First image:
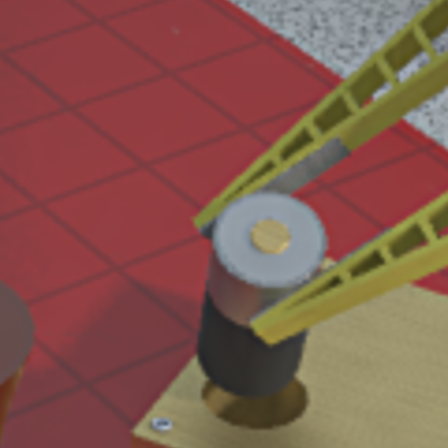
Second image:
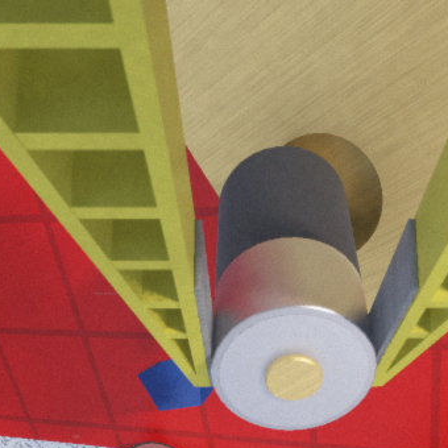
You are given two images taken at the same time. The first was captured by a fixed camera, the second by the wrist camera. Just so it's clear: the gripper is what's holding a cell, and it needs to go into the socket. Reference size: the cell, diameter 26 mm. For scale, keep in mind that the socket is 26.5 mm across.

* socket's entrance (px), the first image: [255, 395]
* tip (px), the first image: [249, 352]
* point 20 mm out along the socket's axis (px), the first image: [261, 329]
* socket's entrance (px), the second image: [320, 200]
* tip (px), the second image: [282, 209]
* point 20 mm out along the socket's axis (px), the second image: [293, 235]
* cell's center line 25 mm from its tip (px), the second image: [287, 281]
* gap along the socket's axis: 9.1 mm
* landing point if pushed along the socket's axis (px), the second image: [295, 194]
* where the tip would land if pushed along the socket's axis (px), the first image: [246, 382]
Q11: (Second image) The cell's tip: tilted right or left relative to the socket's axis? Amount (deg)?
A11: left, 19.7 deg
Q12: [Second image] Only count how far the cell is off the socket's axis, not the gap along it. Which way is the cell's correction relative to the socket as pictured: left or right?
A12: Right
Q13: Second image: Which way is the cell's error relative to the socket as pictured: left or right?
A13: Left
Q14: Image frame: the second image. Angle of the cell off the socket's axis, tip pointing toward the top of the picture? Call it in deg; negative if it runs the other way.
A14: 9.2
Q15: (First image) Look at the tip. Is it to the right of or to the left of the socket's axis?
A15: left
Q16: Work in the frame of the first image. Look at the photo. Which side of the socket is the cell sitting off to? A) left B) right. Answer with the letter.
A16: A
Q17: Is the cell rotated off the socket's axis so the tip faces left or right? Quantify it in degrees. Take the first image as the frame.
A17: left, 2.8 deg
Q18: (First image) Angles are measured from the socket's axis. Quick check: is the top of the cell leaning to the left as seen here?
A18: No.
